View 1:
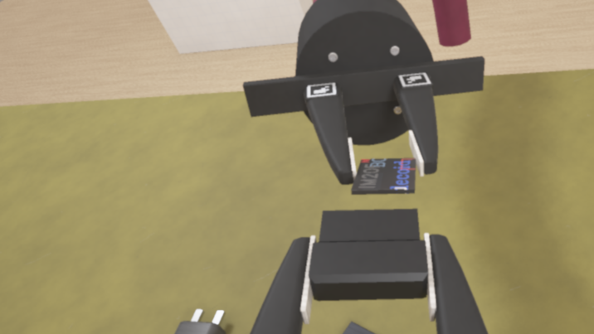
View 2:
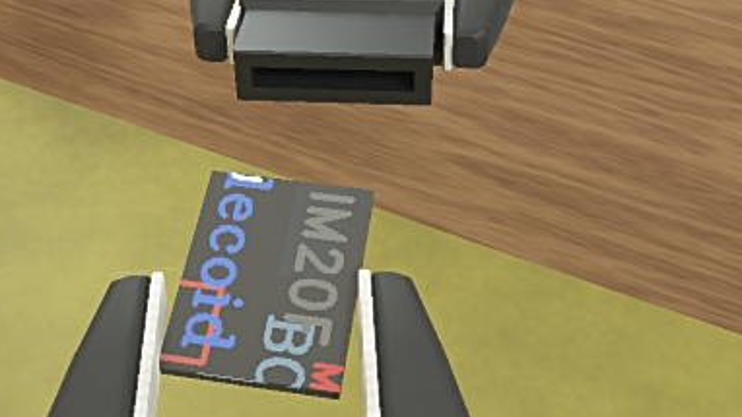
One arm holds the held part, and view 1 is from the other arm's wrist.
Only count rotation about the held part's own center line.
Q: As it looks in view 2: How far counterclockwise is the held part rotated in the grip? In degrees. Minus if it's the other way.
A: +2

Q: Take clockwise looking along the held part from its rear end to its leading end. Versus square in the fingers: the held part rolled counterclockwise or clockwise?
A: counterclockwise
